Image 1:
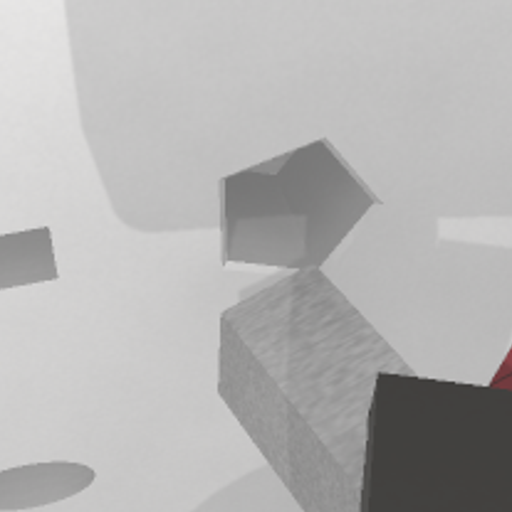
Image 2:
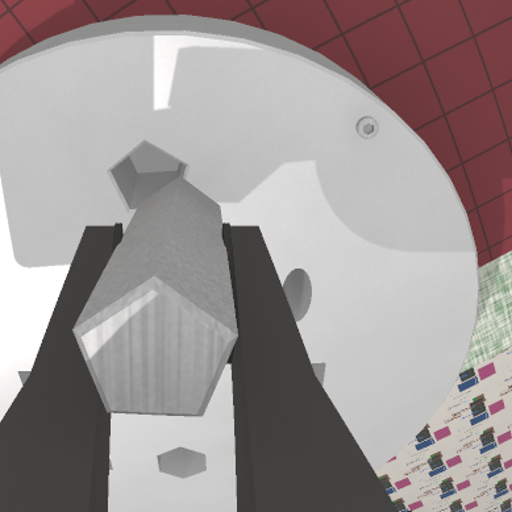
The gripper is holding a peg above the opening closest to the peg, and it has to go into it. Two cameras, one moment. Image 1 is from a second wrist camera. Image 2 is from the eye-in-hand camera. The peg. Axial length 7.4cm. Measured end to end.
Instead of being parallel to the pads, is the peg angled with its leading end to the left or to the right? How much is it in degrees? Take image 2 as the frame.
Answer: 3° right
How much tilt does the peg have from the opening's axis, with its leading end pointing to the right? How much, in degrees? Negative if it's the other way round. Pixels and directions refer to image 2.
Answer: 3
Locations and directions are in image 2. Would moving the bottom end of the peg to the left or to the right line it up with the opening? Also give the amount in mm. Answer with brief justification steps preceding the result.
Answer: Leading end at [179, 216], opening at [149, 180]
Gap along the axis ≈ 12.1 mm
Pushed straight in, it lands at [180, 195]
Its miss has a component of 32.8 px to the right
Scale that way ≈ 3.81 px/mm
Offset = 32.8 / 3.81 = 8.6 mm
So: 8.6 mm left
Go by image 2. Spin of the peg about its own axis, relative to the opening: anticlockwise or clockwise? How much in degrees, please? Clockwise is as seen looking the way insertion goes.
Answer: 5° clockwise
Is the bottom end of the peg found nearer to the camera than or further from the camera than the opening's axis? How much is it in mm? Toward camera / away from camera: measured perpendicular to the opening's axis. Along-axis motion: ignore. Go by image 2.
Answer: 3.3 mm further
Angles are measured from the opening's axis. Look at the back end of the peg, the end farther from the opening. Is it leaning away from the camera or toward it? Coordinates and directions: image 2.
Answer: Toward it
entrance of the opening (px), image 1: [294, 215]
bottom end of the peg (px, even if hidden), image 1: [278, 330]
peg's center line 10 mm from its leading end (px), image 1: [320, 381]
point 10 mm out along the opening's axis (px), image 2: [146, 197]
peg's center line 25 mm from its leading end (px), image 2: [174, 244]
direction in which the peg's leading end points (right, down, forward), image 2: [0.05, -0.32, 0.95]
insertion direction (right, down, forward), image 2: [0.03, -0.55, 0.83]
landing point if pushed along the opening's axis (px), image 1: [257, 271]
